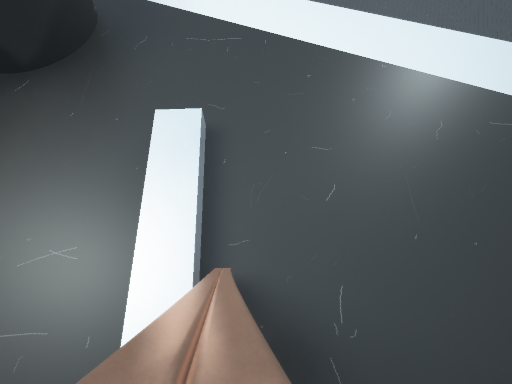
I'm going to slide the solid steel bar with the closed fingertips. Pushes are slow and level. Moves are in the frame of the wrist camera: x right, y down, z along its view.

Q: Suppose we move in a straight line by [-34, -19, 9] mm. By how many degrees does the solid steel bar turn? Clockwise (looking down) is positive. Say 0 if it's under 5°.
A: 19

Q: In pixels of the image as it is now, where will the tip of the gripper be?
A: [162, 236]

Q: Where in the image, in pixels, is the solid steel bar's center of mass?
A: [172, 215]
